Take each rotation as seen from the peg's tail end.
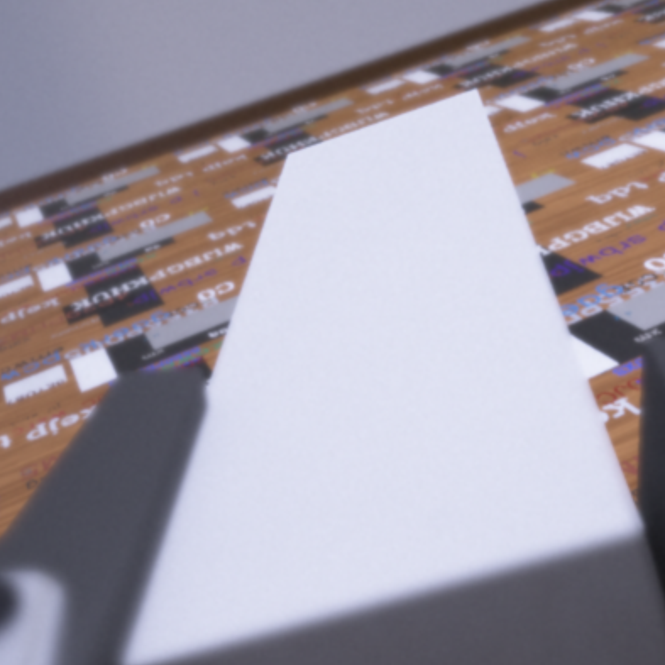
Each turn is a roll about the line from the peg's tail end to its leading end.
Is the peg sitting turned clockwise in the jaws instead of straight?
No

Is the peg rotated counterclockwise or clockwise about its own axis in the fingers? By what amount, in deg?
14.9° counterclockwise
